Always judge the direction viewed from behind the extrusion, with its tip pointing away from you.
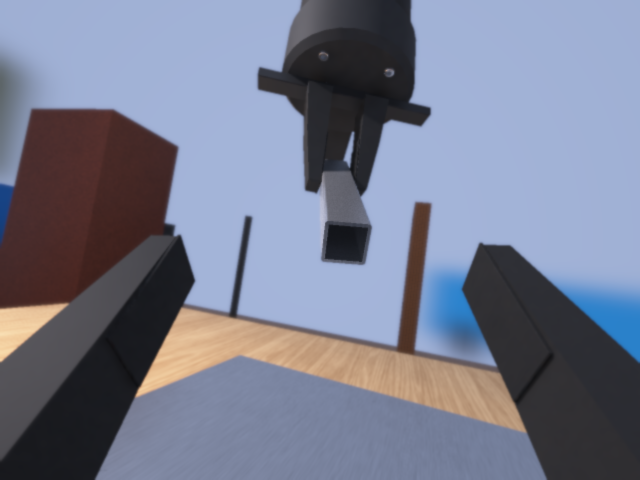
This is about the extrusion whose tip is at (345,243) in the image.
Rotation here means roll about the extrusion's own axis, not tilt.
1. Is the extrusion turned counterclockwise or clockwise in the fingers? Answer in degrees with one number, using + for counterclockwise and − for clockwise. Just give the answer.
-6.3

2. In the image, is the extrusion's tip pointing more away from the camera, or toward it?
toward

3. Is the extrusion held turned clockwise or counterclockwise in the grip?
clockwise
